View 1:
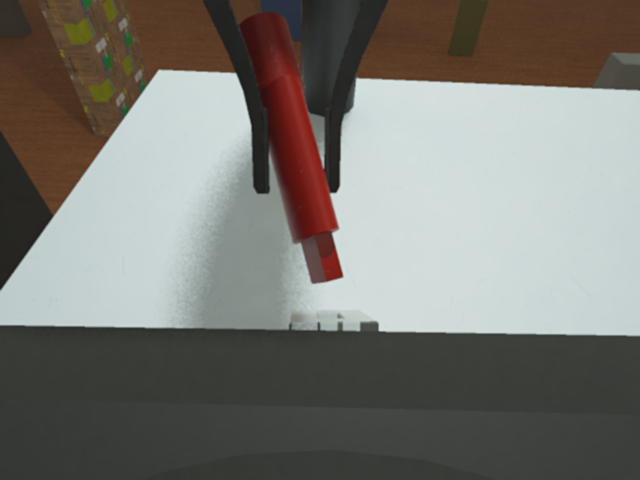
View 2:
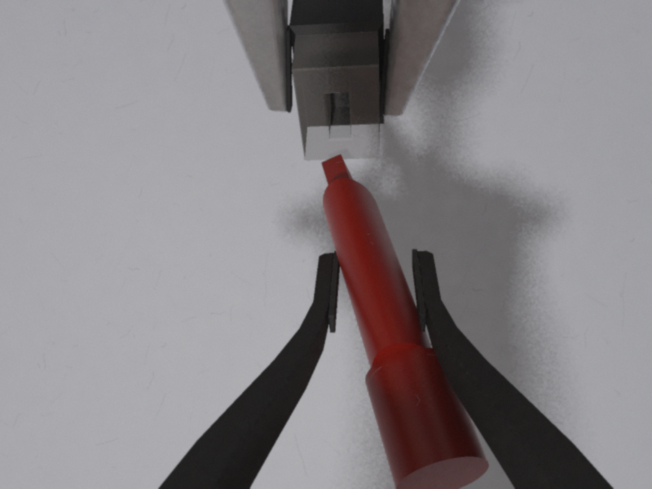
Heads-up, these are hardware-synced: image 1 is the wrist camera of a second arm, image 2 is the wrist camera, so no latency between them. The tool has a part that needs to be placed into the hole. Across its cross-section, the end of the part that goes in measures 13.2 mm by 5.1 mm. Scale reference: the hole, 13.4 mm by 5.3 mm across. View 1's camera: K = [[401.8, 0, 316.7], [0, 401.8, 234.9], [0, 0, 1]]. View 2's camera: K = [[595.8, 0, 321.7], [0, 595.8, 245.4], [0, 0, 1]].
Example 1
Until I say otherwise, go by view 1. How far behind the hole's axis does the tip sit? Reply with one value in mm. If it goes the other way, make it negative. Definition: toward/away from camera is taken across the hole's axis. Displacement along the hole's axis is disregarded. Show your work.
View 1: tip at (327, 281), hole at (329, 315)
View 2: tip at (339, 175), hole at (338, 117)
Let g be the gap along the axis, d the offset away from view 1's camera, and s the offset to the right in view 1
s ≈ -0.5 mm
In view 1 it looks 9.2 mm out along the axis: 0.99 g + 0.11 d = 9.2
In view 2 it looks 13.7 mm out along the axis: 0.63 g + 0.78 d + 0.01 s = 13.7
Solving: g = 8.1 mm, d = 11.1 mm
So: 11.1
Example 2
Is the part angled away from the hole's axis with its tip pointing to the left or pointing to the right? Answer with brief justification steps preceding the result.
Tip at (327, 281)
50 mm back along its center line: (282, 110)
If it were straight, that would be at (325, 106)
The difference has a component of 42.7 px to the left
At about 3.48 px/mm, that's 42.7 / 3.48 = 12.3 mm
Its back end leans asin(12.3 / 50) = 14° that way, so its tip points to the right
So: right
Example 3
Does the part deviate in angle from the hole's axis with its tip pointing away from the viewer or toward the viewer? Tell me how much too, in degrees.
1° away
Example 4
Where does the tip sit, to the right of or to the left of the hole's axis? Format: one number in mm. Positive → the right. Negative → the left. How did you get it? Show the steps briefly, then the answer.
Tip at (327, 281), hole at (329, 315)
Gap along the axis ≈ 8.1 mm
Pushed straight in, it lands at (327, 310)
Its miss has a component of 1.9 px to the left
Scale that way ≈ 3.83 px/mm
Offset = 1.9 / 3.83 = 0.5 mm
So: -0.5
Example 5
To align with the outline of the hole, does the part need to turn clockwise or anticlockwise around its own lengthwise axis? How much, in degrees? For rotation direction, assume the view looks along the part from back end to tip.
16° clockwise
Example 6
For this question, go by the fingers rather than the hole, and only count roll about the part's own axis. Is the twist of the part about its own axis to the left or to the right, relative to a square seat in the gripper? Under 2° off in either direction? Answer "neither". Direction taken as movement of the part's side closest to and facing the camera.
right
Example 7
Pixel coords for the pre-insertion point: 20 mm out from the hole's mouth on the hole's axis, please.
(328, 234)
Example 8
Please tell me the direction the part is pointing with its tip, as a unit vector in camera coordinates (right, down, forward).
[0.26, 0.96, -0.07]
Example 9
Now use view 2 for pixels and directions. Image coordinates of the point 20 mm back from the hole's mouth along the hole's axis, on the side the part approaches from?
(336, 176)
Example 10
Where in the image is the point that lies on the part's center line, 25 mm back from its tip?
(365, 252)
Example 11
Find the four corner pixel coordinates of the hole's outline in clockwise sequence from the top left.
(325, 94), (348, 93), (351, 138), (329, 139)
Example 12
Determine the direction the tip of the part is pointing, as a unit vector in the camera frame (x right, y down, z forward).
[-0.21, -0.74, 0.64]
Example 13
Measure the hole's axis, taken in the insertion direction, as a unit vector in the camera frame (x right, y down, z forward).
[0.04, -0.78, 0.63]
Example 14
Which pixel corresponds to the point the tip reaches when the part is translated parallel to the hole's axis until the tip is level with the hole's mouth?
(340, 152)
